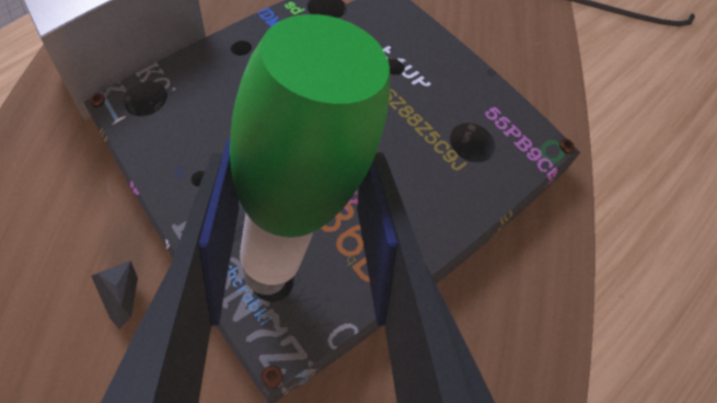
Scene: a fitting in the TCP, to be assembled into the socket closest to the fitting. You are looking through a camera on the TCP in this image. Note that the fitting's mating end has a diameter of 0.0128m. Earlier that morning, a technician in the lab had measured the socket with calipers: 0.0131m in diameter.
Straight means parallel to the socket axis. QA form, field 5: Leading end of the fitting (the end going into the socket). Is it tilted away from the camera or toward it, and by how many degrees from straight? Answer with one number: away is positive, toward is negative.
-2°
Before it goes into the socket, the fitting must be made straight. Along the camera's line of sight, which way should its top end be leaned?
Toward the camera
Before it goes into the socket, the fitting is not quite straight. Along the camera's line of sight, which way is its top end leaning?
Away from the camera
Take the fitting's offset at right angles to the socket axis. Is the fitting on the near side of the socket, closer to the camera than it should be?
Yes
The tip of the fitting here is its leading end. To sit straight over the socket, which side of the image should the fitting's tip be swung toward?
Right
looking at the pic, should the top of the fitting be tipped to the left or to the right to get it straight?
left
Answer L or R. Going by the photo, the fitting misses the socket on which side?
L
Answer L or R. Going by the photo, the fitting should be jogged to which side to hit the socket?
R
